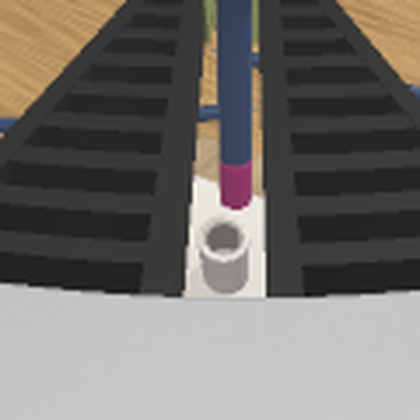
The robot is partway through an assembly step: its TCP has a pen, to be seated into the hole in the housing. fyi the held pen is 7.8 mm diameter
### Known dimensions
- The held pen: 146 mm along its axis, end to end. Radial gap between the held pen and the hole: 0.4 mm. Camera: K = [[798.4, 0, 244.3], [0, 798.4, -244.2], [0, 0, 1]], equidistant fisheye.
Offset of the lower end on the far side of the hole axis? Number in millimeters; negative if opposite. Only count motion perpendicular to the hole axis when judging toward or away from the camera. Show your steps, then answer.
Lower end at [235, 202], hole at [223, 238]
Gap along the axis ≈ 5.7 mm
Pushed straight in, it lands at [235, 210]
Its miss has a component of 26.9 px farther from the camera
Scale that way ≈ 3.58 px/mm
Offset = 26.9 / 3.58 = 7.5 mm
Answer: 7.5
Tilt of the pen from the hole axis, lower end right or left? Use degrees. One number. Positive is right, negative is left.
-1
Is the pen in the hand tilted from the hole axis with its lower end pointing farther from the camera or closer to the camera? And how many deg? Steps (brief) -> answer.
If it were straight, the pen would be seen about 21° from end-on
It's seen about 51° from end-on
Its back end leans 51 - 21 = 30° farther from the camera, so its lower end points closer to the camera
Answer: closer, 30 deg
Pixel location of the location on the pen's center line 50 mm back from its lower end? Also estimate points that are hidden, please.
[234, 28]
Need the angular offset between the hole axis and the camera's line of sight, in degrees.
19 deg
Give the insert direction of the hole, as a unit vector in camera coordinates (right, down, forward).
[0.00, 0.80, 0.60]
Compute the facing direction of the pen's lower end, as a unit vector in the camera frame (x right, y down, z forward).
[0.00, 0.99, 0.12]
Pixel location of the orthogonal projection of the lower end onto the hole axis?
[222, 230]
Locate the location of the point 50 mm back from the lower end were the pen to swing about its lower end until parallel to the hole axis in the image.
[233, 112]
